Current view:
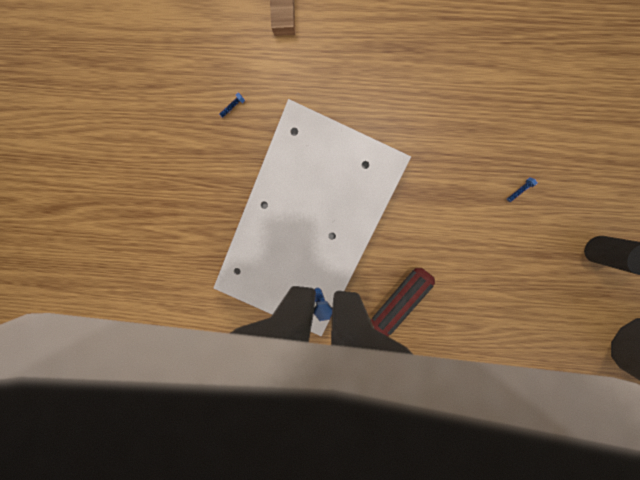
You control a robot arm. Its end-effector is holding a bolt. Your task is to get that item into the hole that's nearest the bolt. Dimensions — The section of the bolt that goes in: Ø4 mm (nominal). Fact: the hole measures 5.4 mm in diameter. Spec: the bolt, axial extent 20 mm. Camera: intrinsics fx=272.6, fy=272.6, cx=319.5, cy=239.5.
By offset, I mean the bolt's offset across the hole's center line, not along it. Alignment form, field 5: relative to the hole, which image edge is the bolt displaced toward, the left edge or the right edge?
Left edge
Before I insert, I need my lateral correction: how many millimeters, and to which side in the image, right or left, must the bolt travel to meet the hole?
5.5 mm, right
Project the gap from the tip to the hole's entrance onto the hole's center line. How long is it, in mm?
Hard to tell from nearly end-on: roughly 77 to 98 mm. A side view would help.
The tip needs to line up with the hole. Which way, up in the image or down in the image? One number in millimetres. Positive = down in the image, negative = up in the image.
-10.4
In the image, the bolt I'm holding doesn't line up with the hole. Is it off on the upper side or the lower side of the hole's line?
lower
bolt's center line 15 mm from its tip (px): (322, 306)
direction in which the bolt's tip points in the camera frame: [-0.12, -0.19, 0.97]
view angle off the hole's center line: 9°
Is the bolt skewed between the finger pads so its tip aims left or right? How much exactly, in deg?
10° left
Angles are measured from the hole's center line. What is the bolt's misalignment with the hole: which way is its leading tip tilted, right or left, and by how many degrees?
Left, 10 degrees
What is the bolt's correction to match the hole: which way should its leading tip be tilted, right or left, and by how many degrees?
Right, 10 degrees
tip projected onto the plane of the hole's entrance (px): (324, 250)
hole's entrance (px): (332, 236)
